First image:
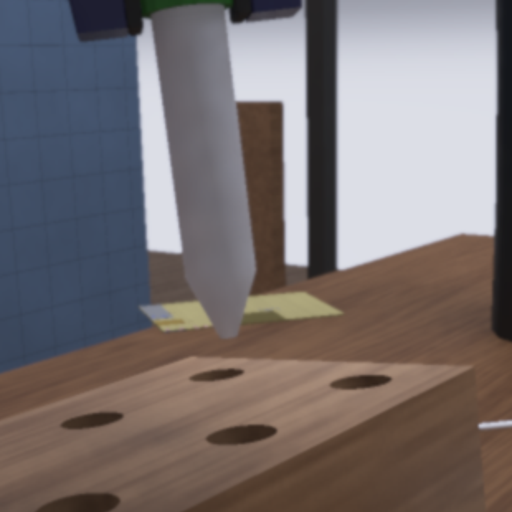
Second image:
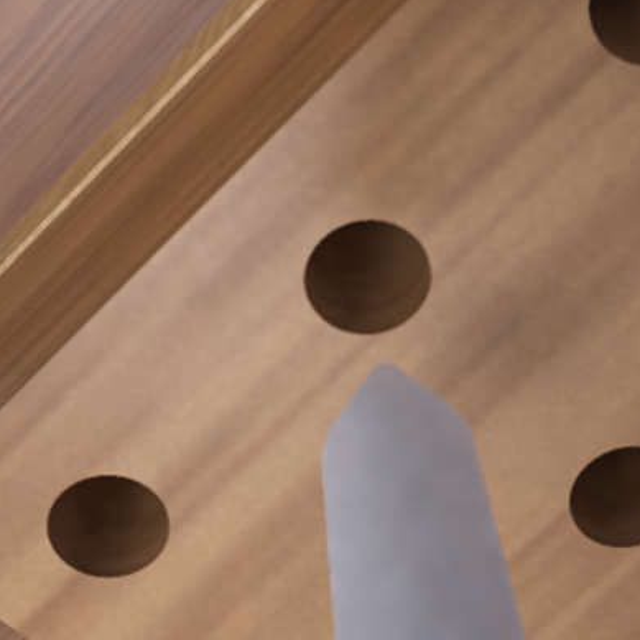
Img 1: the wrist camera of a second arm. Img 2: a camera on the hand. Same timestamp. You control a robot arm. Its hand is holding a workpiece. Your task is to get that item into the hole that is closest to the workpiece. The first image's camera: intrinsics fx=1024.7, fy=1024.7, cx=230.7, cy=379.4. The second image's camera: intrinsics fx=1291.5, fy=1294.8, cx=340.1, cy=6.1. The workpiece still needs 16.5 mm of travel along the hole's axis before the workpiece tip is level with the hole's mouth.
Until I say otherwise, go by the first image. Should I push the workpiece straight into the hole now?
Yes. It's lined up and straight, so guide it straight in.
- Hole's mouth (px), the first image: [241, 434]
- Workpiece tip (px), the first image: [228, 336]
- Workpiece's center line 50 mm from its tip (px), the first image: [187, 14]
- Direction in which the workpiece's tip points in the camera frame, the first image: [0.12, 0.97, 0.20]
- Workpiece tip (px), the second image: [385, 378]
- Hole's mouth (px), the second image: [367, 278]
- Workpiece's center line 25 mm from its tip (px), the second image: [423, 605]
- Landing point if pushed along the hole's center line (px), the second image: [368, 277]
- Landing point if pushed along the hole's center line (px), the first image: [241, 434]

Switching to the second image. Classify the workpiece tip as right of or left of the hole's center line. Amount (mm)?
Right, 0.1 mm
